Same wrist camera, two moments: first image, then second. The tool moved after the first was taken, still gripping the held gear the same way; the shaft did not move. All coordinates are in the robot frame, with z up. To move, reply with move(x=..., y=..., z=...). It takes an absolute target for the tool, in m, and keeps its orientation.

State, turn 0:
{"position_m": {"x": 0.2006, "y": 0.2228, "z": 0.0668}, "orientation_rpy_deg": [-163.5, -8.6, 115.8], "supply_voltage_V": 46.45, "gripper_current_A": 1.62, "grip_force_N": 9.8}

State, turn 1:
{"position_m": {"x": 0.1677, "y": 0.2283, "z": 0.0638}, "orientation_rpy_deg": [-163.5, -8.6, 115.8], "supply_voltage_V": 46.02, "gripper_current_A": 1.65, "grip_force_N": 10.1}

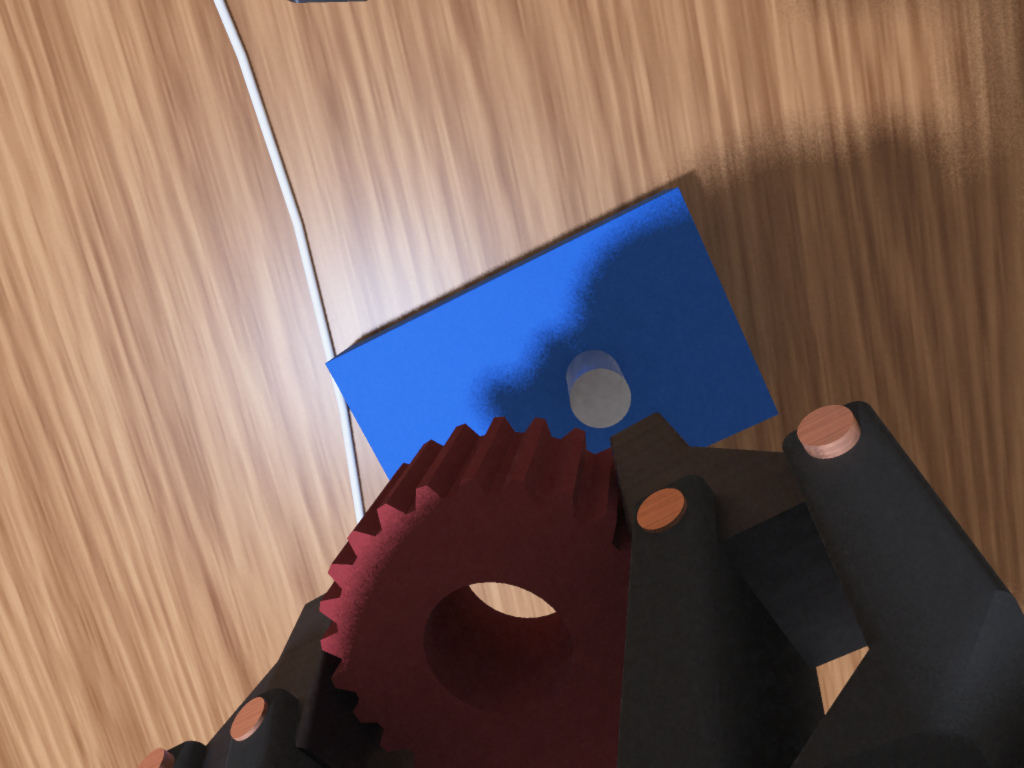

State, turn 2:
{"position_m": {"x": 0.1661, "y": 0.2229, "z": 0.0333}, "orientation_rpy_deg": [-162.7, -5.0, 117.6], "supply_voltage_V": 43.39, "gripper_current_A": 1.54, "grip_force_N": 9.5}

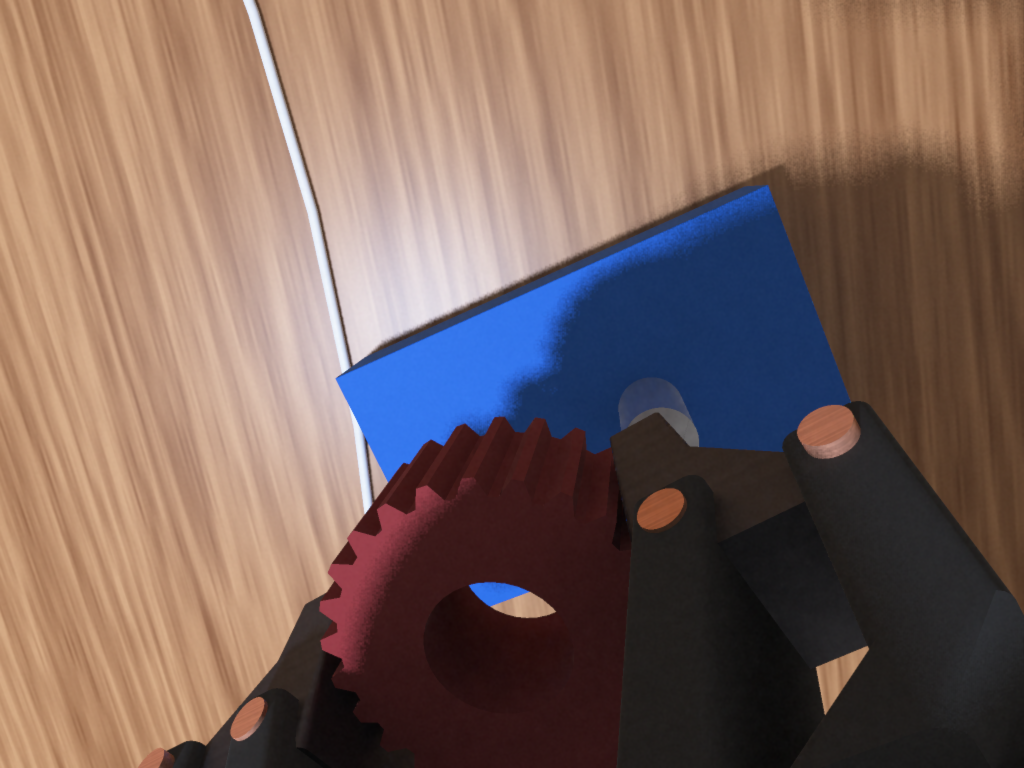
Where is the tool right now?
{"x": 0.1661, "y": 0.2229, "z": 0.0333}

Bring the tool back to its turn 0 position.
move(x=0.2006, y=0.2228, z=0.0668)

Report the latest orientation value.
[-162.7, -5.0, 117.6]
